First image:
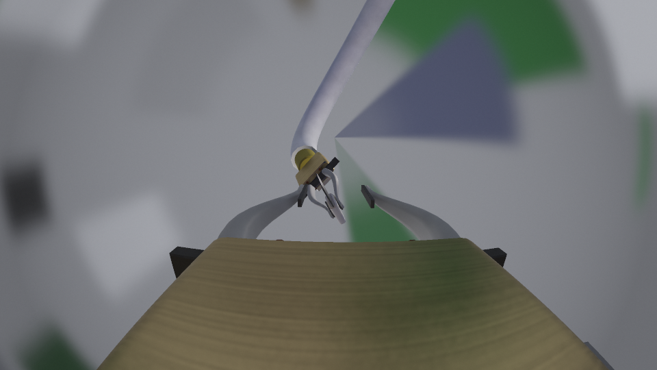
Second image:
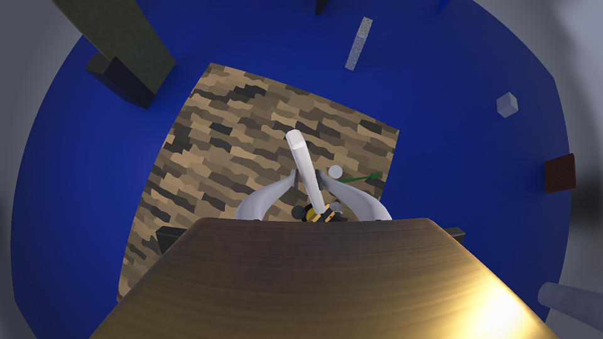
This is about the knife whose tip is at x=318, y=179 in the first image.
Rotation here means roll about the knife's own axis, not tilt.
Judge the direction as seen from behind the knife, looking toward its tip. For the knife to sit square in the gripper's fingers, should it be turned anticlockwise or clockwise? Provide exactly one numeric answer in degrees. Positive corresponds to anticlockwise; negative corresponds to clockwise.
-17
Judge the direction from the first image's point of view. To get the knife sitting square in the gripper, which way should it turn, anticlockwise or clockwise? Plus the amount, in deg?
17° anticlockwise
